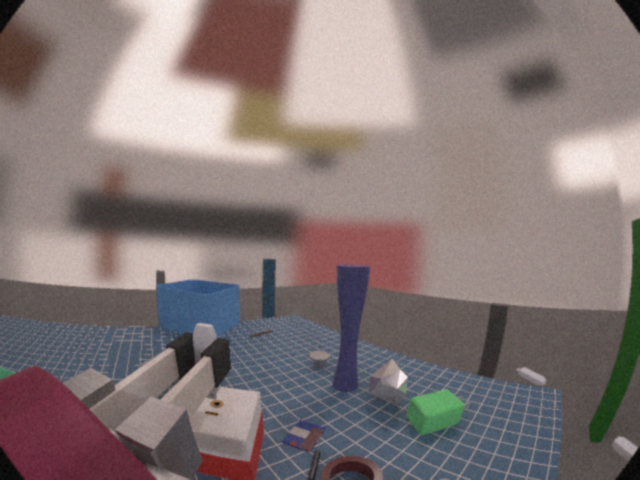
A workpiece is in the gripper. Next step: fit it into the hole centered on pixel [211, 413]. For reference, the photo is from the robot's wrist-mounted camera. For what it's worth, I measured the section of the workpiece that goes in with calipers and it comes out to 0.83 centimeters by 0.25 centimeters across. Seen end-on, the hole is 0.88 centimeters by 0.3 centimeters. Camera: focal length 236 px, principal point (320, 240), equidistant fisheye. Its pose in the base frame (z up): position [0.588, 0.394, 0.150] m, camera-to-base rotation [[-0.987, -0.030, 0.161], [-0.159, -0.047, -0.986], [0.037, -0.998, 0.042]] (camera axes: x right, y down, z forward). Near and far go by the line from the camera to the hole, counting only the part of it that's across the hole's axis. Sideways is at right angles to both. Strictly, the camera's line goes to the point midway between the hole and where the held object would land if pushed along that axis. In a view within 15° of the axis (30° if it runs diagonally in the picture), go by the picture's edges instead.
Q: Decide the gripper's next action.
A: Swing the workpiece's rear end 3° toward the camera, pivoting on its lower end. Twist it 3° counterclockwise, as seen from its rear end. Shift the workpiece 0.0014 m left and 0.0038 m toward the camera. Then slide it straight in.
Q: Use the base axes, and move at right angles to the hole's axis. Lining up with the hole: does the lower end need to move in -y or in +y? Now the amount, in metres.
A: +y, 0.0039 m
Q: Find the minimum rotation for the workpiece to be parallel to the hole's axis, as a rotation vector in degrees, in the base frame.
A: [-3, -1, 0]
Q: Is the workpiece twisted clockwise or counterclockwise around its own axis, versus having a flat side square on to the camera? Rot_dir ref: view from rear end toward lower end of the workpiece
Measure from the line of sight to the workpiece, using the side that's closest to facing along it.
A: clockwise
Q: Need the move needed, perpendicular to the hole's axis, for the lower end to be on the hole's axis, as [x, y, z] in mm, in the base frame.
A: [-1.2, 3.9, 0.0]
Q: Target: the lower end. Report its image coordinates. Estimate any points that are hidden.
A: (211, 397)
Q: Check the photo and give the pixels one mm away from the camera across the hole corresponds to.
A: 1.0
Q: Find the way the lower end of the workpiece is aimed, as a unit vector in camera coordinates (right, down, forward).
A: [-0.03, 0.99, -0.10]
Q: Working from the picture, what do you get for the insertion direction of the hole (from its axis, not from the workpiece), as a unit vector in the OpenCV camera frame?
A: [-0.04, 1.00, -0.04]
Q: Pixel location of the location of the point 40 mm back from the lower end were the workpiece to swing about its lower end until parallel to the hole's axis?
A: (203, 341)
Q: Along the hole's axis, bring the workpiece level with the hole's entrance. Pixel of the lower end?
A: (213, 409)
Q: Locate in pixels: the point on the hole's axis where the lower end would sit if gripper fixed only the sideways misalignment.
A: (209, 401)
